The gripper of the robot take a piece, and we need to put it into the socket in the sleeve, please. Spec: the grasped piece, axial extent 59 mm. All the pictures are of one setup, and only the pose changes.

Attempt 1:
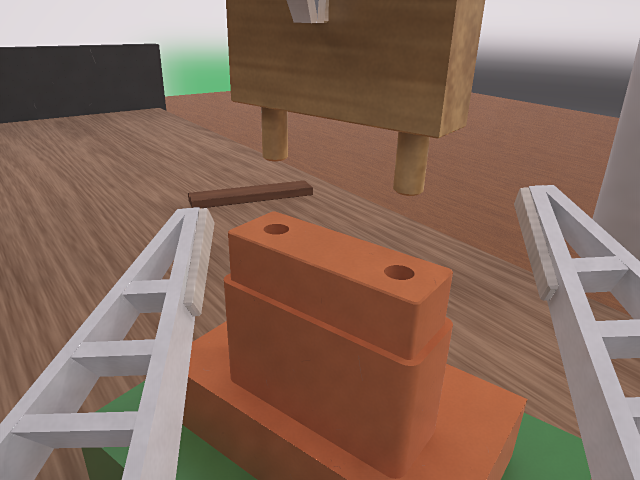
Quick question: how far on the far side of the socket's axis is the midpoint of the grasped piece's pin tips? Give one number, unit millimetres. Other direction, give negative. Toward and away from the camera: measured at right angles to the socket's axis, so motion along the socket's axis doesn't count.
0
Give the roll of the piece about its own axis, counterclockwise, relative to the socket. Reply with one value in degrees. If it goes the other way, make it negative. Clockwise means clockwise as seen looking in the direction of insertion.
0

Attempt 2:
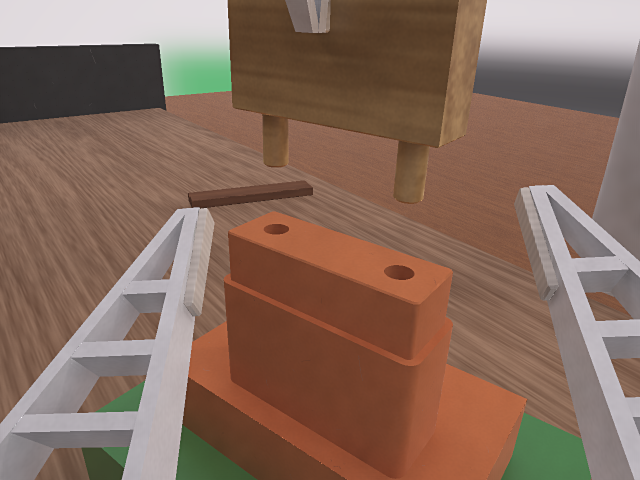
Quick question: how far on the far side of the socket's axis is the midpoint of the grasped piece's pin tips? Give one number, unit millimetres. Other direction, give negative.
0
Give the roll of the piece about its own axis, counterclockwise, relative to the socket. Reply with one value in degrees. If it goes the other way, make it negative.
0

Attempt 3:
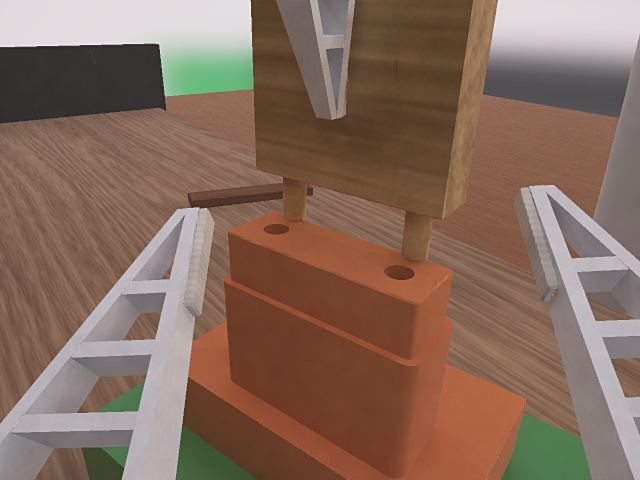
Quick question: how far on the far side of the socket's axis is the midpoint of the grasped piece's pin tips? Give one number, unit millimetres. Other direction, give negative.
7
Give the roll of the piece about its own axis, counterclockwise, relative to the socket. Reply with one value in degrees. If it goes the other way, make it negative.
0

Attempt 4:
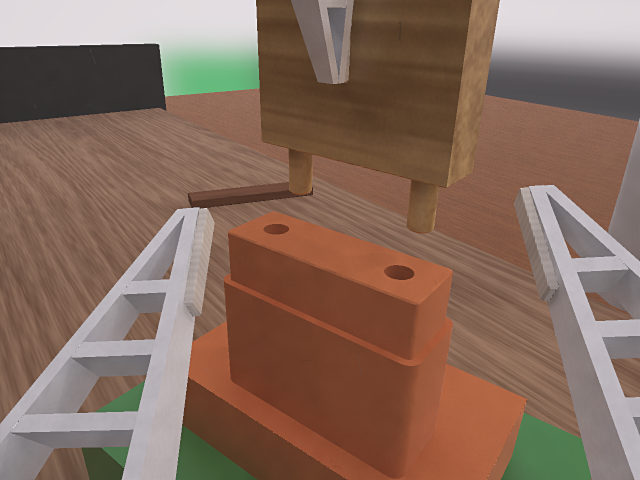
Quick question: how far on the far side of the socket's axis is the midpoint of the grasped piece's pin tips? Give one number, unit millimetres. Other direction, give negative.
9
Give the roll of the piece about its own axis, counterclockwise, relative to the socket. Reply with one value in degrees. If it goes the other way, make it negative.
-2

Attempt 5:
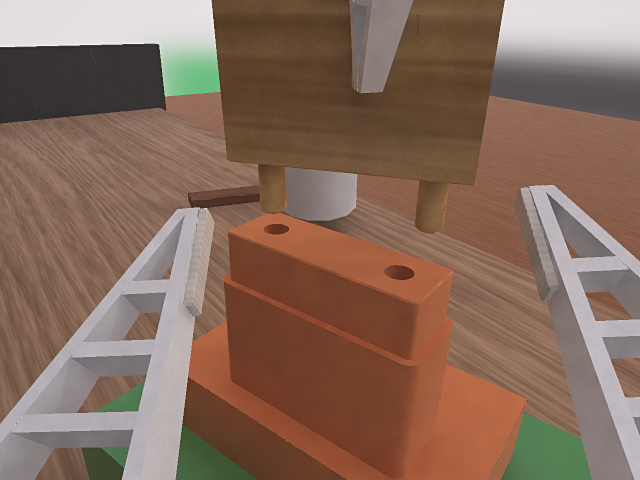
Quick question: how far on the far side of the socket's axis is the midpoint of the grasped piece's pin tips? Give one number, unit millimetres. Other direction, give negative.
-2
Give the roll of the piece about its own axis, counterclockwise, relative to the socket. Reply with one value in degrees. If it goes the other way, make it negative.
21

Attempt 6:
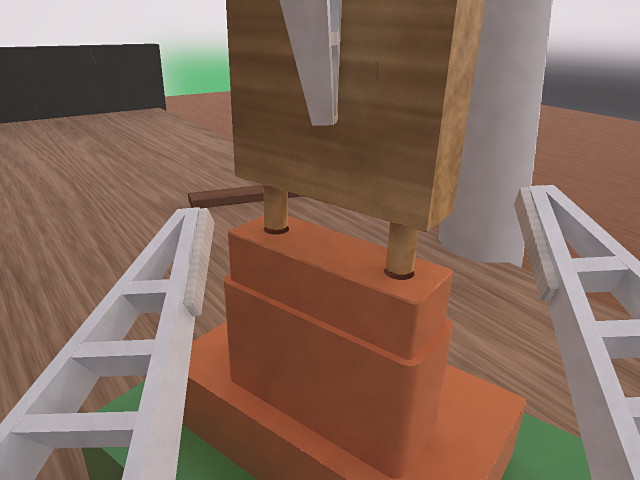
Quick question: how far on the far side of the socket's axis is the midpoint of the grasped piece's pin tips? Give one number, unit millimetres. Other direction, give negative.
0
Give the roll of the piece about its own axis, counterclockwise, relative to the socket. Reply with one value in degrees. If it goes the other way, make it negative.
0

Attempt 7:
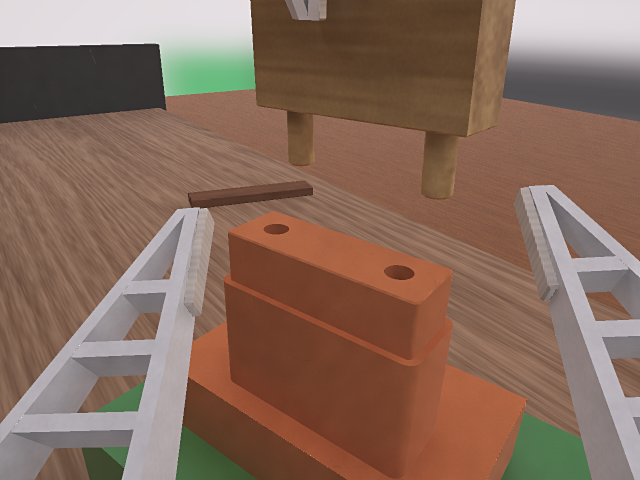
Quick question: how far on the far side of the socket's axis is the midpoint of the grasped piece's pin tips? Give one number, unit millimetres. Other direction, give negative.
-4
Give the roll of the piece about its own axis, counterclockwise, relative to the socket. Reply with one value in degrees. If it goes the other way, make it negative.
-5

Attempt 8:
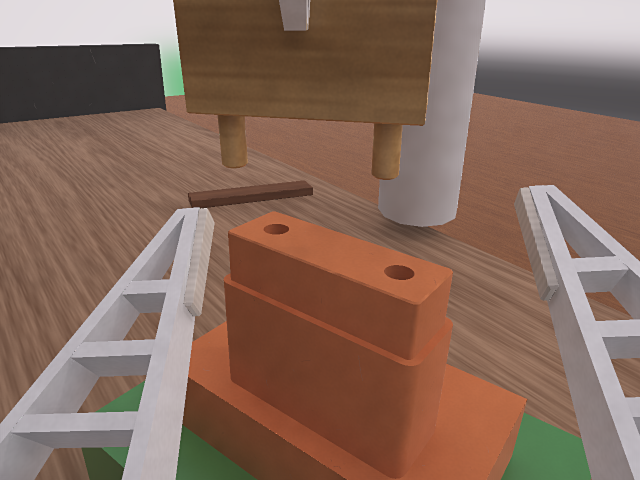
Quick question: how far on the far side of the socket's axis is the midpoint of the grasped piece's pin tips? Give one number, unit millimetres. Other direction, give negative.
5
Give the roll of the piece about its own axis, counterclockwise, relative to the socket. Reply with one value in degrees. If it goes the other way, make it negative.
24
